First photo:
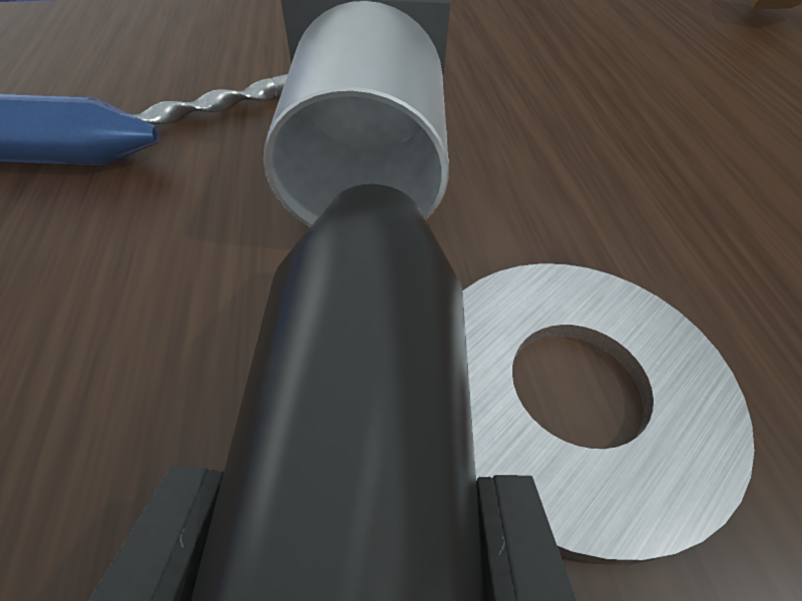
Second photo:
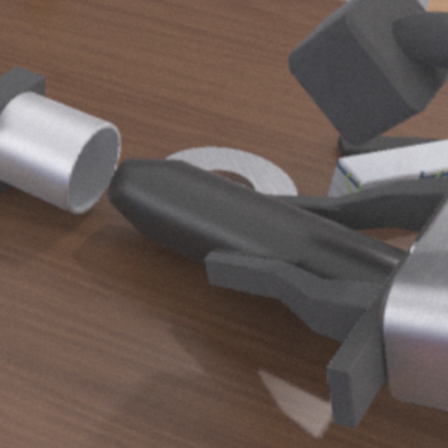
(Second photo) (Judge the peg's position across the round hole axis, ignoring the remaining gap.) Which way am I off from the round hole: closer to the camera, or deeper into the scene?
Deeper into the scene.

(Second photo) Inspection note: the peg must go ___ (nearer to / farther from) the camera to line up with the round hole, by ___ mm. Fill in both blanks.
Nearer to, 4.9 mm

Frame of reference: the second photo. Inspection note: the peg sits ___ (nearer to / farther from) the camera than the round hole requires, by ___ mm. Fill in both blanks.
Farther from, 4.9 mm
